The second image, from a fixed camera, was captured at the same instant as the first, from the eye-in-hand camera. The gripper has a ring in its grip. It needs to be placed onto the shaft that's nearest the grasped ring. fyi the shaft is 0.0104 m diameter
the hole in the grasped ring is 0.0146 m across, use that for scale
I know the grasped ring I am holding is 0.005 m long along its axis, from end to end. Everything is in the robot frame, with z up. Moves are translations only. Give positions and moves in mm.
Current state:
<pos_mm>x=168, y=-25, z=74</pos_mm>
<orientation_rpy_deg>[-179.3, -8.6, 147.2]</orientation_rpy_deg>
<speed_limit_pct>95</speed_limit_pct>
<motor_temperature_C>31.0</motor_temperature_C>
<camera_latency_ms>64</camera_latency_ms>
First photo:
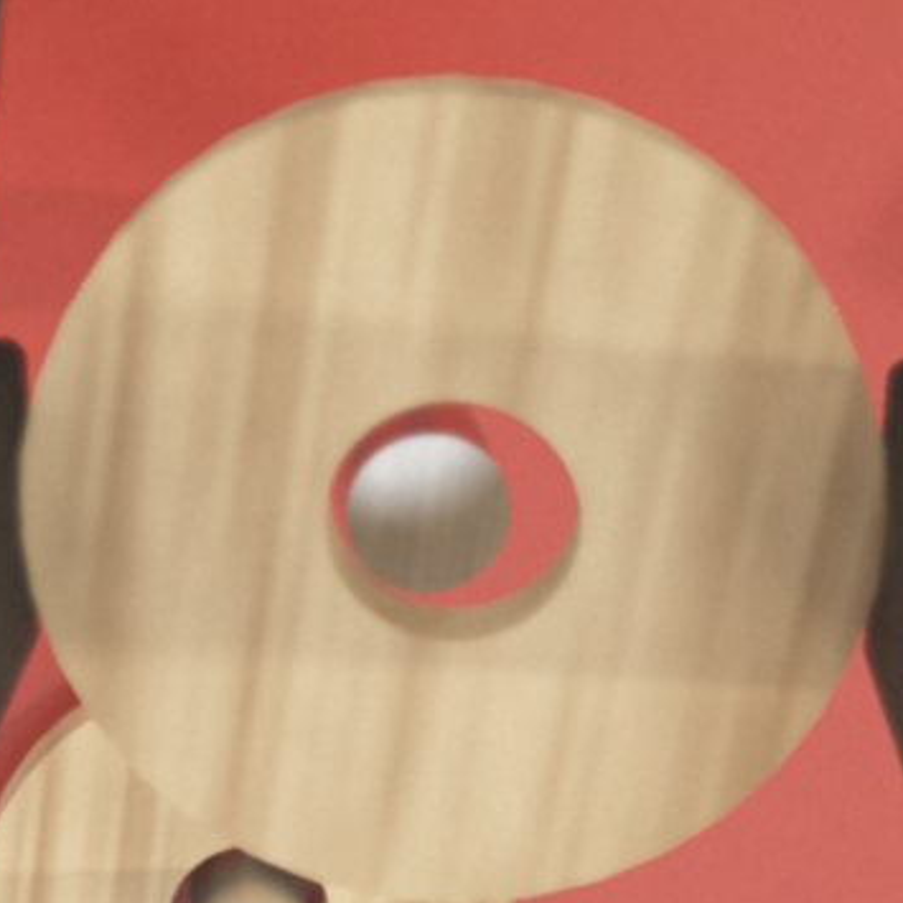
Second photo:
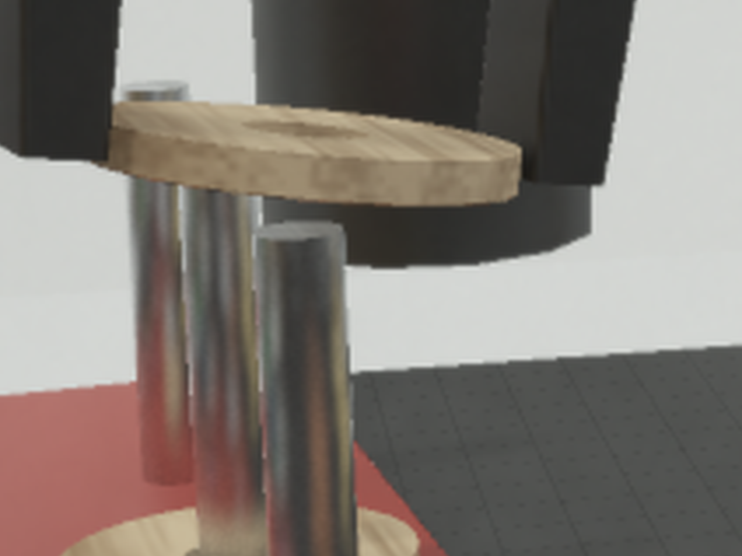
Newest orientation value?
[-179.3, -8.6, 147.2]
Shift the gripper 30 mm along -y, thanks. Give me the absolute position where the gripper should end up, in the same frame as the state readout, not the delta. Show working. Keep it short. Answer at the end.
Now at x=168, y=-25, z=74
Move by x=0, y=-30, z=0
x: 168 + 0 = 168
y: -25 - 30 = -55
z: 74 + 0 = 74
Answer: x=168, y=-55, z=74
